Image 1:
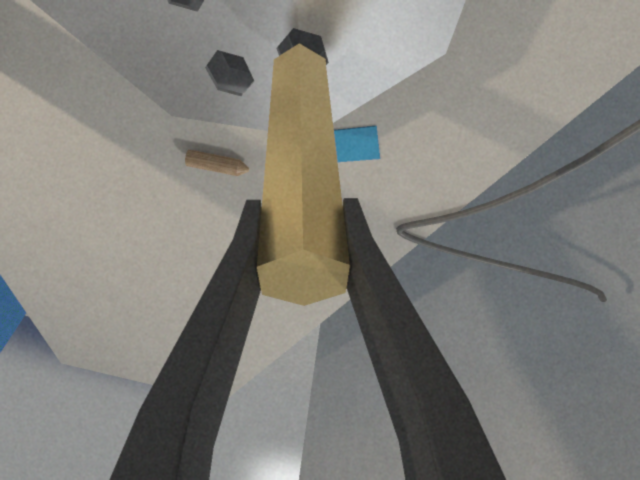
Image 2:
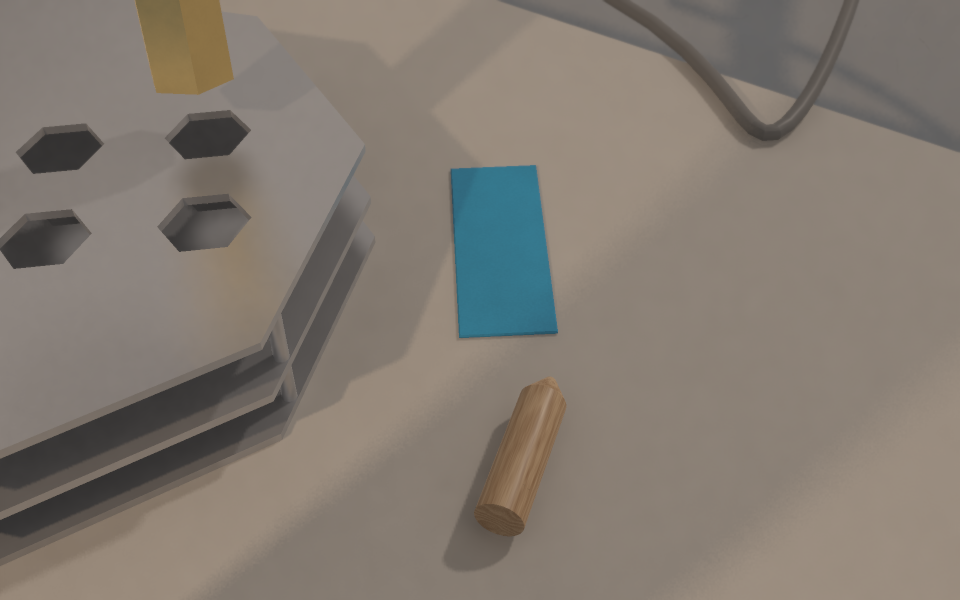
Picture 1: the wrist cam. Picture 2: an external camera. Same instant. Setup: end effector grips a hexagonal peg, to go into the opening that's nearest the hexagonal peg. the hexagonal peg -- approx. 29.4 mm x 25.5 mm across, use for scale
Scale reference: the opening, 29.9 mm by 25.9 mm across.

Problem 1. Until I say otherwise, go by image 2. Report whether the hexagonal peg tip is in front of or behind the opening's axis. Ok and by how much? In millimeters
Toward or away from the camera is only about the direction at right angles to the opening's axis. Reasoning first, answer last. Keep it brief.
Image 2: tip at (192,77), opening at (208,134)
Image 1: tip at (299,73), opening at (302,55)
Let g be the gap along the axis, d the offset away from image 2's camera, and s the offset to the right in image 2
s ≈ -0.8 mm
In image 2 it looks 19.2 mm out along the axis: 0.81 g + 0.59 d = 19.2
In image 1 it looks 8.4 mm out along the axis: 0.49 g - 0.62 d + 0.61 s = 8.4
Solving: g = 21.7 mm, d = 2.8 mm
So: Behind, 2.8 mm
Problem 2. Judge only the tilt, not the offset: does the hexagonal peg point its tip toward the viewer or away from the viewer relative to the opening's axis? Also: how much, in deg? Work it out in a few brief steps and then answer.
If it were straight, the hexagonal peg would be seen about 57° from end-on
It's seen about 67° from end-on
Its tail end leans 67 - 57 = 10° away from the viewer, so its tip points toward the viewer
So: Toward, 10 degrees
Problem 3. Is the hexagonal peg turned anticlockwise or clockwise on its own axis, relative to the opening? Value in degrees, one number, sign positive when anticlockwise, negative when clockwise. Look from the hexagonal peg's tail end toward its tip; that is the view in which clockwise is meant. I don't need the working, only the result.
-19
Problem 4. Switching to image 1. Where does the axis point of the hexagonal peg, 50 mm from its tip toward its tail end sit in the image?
(300,130)
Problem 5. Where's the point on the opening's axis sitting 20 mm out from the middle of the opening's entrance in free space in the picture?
(296,75)
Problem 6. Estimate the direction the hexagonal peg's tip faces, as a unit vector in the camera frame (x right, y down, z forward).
[-0.03, -0.76, 0.64]
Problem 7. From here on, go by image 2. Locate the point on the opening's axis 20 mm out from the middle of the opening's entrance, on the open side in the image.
(197,86)
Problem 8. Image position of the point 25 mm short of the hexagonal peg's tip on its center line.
(177,5)
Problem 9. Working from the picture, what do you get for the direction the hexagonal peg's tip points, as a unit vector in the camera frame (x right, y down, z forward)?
[0.05, 0.81, 0.58]
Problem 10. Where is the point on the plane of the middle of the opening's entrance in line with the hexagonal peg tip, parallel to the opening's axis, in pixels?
(204,129)
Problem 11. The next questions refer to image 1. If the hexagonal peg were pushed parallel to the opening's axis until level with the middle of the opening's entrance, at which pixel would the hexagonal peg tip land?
(306,52)
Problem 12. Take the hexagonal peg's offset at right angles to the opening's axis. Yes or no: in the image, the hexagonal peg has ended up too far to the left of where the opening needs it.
No
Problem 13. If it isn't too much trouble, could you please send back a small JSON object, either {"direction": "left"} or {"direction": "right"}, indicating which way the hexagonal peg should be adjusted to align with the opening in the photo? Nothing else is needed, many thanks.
{"direction": "left"}
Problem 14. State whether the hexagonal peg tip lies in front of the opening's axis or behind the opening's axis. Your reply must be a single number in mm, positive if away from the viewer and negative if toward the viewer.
-2.6
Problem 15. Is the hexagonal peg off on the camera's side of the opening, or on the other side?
the camera's side
